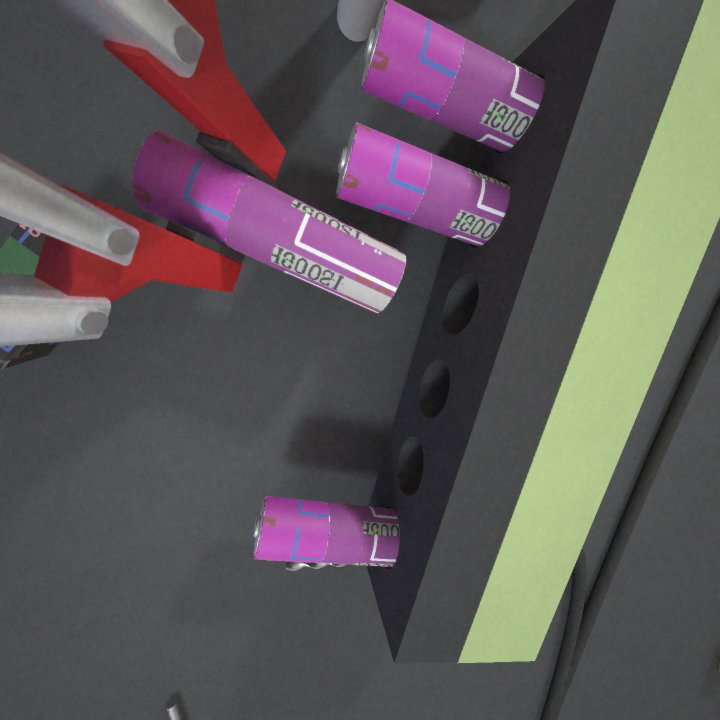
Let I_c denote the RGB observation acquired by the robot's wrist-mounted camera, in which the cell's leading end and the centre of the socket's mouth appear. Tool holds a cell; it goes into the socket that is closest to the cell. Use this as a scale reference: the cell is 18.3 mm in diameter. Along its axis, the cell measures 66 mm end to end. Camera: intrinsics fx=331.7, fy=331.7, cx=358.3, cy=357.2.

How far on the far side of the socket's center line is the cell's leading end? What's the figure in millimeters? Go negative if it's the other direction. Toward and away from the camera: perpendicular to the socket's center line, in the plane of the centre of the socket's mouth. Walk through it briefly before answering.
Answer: Leading end at (390, 284), socket at (458, 305)
Gap along the axis ≈ 24.6 mm
Pushed straight in, it lands at (464, 305)
Its miss has a component of 5.1 px towards the camera
Scale that way ≈ 1.6 px/mm
Offset = 5.1 / 1.6 = 3.2 mm
So: -3.2

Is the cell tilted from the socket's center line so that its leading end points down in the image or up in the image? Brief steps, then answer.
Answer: Leading end at (390, 284)
50 mm back along its center line: (216, 201)
If it were straight, that would be at (206, 231)
The difference has a component of 32.1 px up in the image
At about 4.18 px/mm, that's 32.1 / 4.18 = 7.7 mm
Its rear end leans asin(7.7 / 50) = 9° that way, so its leading end points down in the image
So: Down
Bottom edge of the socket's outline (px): (448, 334)
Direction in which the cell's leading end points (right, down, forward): [0.90, 0.36, 0.25]
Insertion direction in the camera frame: [0.94, 0.21, 0.25]
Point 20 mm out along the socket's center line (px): (401, 288)
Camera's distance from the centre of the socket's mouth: 11.1 cm
